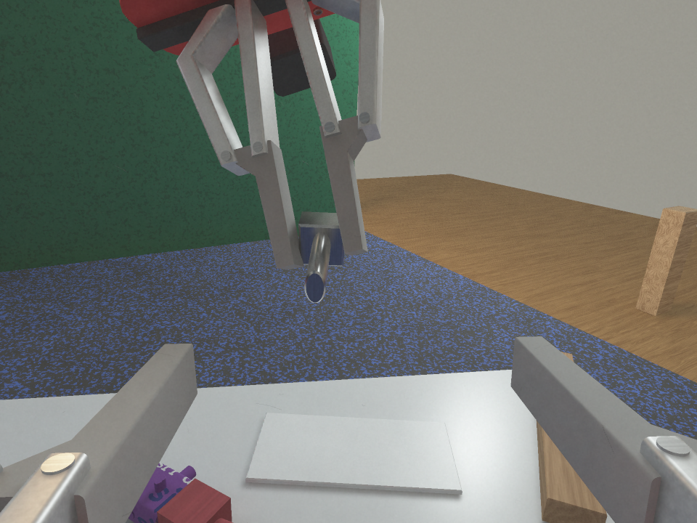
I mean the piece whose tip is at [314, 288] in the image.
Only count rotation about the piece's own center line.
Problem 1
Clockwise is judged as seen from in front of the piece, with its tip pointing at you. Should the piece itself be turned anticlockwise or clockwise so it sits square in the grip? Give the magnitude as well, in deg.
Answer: anticlockwise, 18°

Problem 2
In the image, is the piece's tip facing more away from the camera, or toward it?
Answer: toward

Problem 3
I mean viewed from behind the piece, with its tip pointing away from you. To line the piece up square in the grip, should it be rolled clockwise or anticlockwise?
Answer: clockwise

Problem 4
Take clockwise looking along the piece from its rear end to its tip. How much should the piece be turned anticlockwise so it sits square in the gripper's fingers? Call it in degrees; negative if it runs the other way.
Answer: -18
